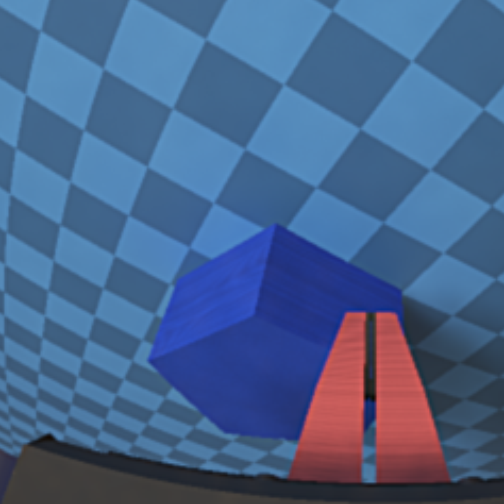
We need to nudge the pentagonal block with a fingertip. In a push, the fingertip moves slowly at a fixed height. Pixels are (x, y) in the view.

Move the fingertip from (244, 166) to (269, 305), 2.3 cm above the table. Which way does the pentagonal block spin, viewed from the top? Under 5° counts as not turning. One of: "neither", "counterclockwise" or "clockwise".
neither
